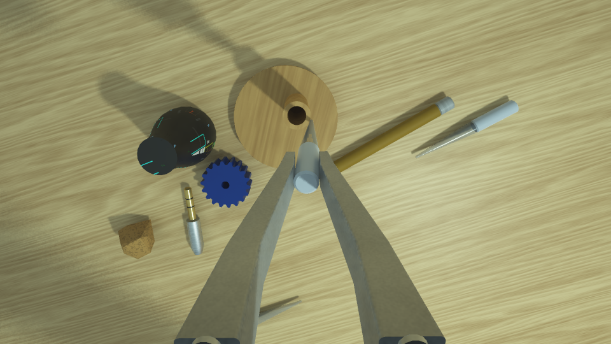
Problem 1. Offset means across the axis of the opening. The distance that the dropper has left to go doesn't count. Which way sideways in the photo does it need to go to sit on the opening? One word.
left
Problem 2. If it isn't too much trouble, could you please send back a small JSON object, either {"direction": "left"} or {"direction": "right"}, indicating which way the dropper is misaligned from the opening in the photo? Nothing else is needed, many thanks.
{"direction": "right"}
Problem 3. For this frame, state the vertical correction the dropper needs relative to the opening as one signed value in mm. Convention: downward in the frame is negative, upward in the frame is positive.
+3.4 mm
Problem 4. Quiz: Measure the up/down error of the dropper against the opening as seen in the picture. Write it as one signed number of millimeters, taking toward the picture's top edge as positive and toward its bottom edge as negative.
-3.4 mm
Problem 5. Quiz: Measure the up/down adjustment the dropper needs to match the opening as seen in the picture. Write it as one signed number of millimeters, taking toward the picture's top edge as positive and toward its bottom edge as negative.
+3.4 mm
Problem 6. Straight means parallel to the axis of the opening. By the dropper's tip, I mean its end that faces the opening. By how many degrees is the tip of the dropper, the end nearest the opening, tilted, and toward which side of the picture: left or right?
3.9° to the right
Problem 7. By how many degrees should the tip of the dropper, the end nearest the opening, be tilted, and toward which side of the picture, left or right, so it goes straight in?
3.9° to the left
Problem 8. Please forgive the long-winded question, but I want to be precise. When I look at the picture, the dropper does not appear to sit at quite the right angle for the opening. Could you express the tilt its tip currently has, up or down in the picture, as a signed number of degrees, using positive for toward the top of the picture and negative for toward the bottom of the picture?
+7.4°
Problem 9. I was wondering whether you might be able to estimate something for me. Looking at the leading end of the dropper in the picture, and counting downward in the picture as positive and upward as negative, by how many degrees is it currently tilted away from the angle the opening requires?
-7.4°
